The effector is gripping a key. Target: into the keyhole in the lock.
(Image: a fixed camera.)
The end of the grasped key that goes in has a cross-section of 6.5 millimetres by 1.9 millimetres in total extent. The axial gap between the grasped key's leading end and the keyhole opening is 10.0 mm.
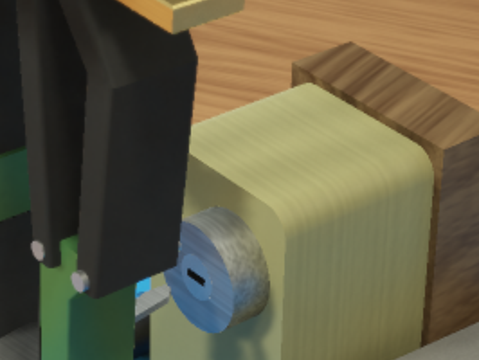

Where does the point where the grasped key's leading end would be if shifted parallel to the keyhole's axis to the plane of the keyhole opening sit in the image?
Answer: (199,275)
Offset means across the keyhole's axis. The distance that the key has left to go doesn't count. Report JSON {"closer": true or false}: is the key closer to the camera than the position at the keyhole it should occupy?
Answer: {"closer": true}
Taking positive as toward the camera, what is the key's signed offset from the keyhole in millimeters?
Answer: +1.7 mm
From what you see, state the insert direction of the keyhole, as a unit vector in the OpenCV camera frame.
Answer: [0.76, -0.29, 0.58]
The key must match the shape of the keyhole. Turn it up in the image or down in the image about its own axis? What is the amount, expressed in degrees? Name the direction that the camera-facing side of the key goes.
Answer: Unclear from this view: probably between 11.0° up and 21.0° down. I'd look again from closer, or from another side.
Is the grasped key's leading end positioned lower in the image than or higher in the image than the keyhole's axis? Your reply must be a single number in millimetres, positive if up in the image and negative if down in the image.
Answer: 0.1
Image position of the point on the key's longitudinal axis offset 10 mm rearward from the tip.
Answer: (138,306)
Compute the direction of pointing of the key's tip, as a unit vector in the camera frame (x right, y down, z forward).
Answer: [0.68, -0.36, 0.64]
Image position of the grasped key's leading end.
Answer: (167,289)
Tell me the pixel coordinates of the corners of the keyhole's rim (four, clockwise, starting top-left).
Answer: (187,267), (205,279), (204,287), (187,275)
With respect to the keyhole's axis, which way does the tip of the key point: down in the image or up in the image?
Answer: Up
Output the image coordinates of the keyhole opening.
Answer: (196,277)
